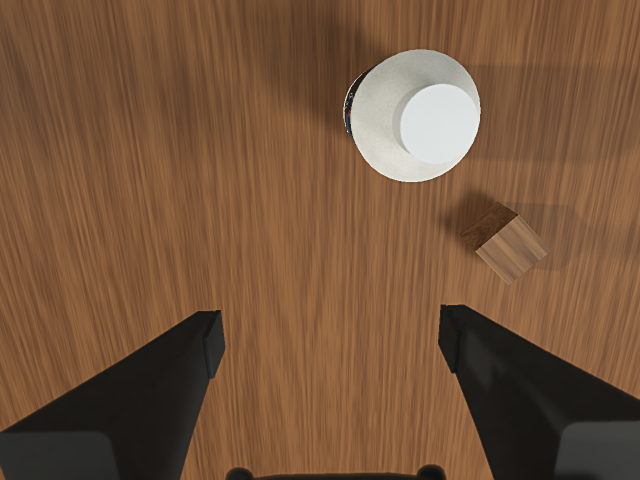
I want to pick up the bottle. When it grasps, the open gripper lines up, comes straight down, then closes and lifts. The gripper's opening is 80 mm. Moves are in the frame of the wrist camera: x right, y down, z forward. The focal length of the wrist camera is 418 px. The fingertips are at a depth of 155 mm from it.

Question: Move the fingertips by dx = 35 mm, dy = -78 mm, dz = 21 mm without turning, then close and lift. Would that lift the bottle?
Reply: Yes.
